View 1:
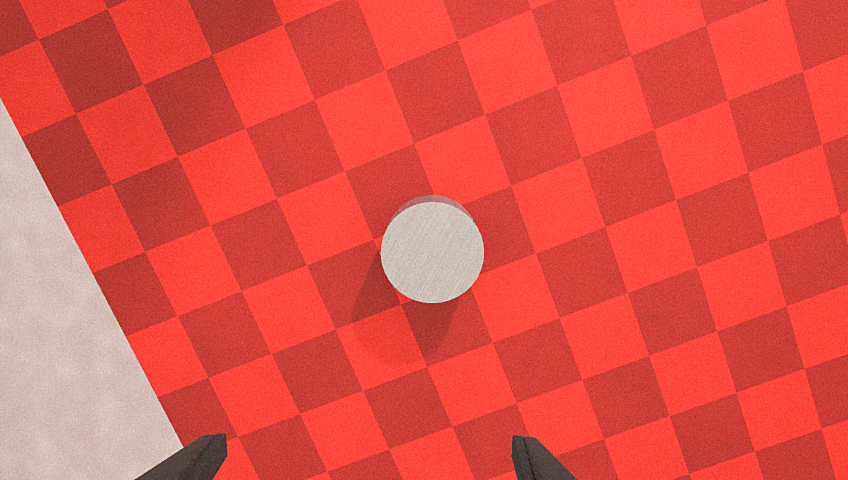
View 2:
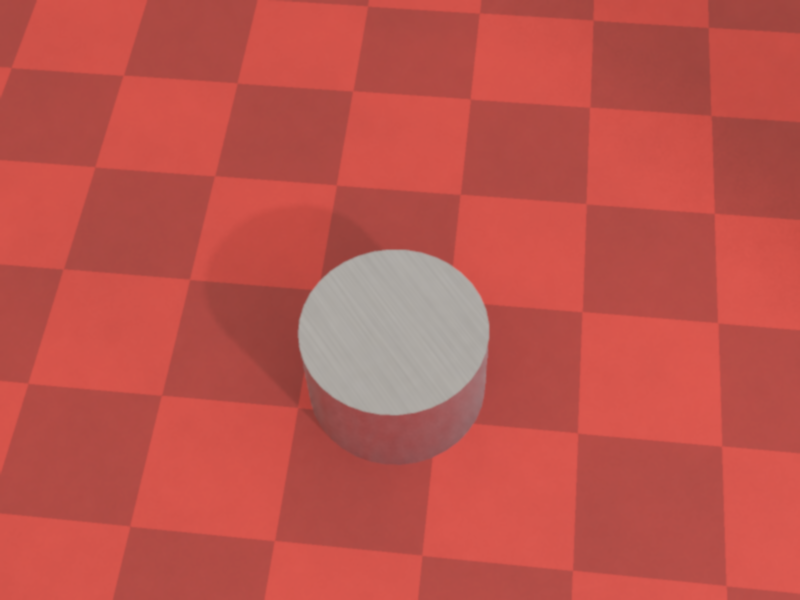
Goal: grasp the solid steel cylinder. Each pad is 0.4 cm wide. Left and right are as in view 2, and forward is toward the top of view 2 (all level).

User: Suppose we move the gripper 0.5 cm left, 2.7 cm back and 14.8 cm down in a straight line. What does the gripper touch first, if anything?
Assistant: Nothing
